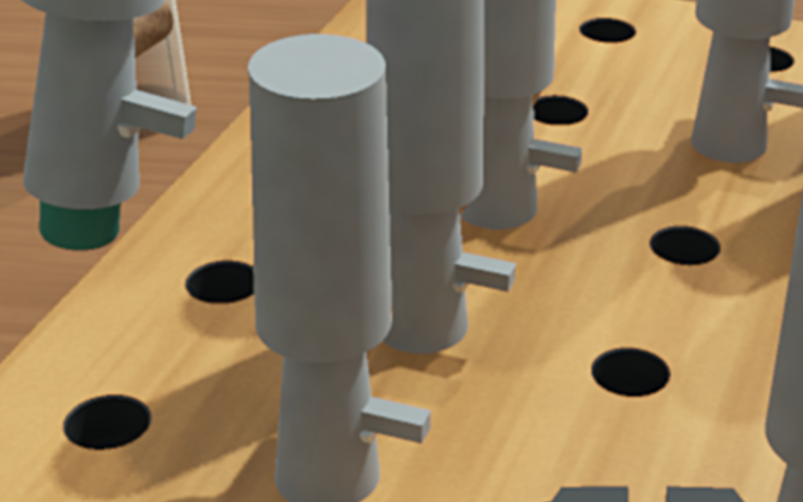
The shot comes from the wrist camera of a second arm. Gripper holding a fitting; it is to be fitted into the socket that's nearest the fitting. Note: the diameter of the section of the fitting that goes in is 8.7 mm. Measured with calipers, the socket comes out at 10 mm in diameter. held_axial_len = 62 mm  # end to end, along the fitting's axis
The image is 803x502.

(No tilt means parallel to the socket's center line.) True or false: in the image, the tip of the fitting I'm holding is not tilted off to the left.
False
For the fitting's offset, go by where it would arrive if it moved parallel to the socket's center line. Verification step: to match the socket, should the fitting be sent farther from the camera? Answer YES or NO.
YES
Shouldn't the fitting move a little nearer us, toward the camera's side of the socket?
No
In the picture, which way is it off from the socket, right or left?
left
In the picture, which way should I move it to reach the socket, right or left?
right
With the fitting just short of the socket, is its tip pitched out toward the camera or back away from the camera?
Out toward the camera
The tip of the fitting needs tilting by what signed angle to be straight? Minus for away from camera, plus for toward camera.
-2.8°
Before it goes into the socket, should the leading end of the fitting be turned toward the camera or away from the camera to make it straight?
away
